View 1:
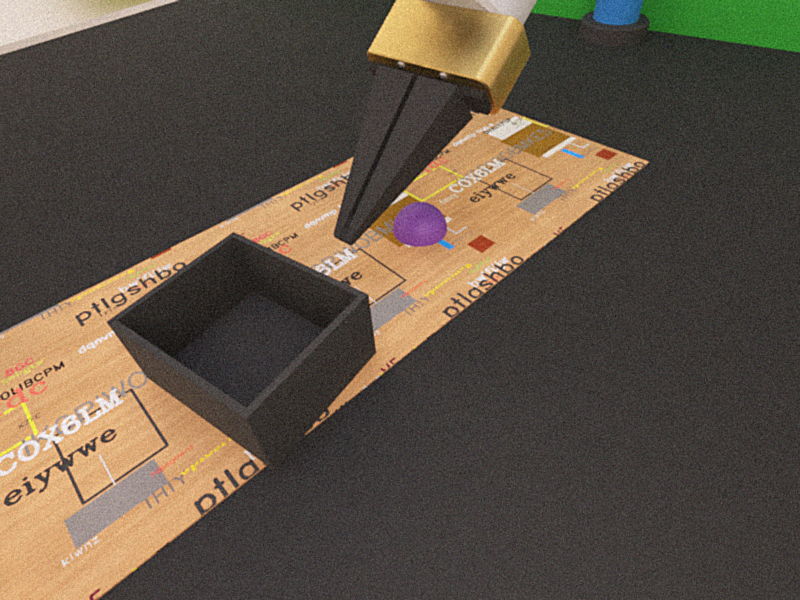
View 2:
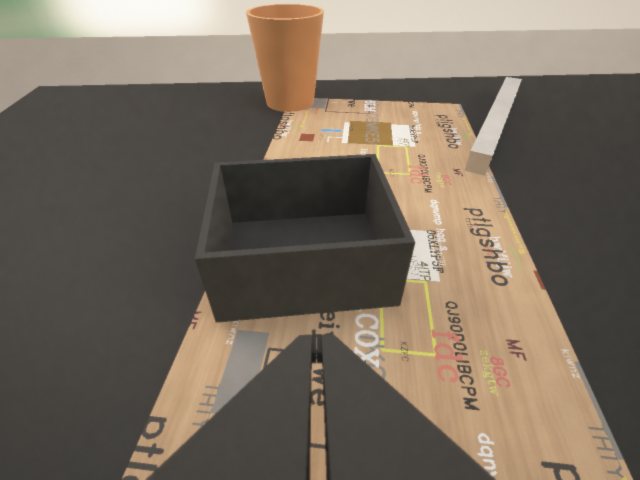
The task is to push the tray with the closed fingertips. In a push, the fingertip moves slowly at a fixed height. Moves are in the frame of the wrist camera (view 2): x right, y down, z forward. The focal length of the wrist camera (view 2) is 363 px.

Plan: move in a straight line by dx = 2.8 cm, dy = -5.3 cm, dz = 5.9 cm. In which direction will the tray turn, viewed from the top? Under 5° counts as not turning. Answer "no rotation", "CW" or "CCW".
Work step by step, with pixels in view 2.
The push goes from [316, 339] to [363, 223].
In view 2, it goes mostly up.
The center of mass is at [303, 237]. Projected to the push's height, it's at [302, 215].
The push's line passes right of the center of mass.
Pushing up, right of the center of mass, turns it counterclockwise.
Answer: CCW

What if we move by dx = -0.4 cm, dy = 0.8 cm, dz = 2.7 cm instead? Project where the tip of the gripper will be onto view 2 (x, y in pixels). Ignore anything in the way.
[309, 340]

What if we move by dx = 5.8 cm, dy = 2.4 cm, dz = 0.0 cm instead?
[449, 395]

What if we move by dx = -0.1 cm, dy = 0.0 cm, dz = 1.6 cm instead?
[315, 329]

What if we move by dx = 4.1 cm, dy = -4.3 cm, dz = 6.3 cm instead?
[385, 240]
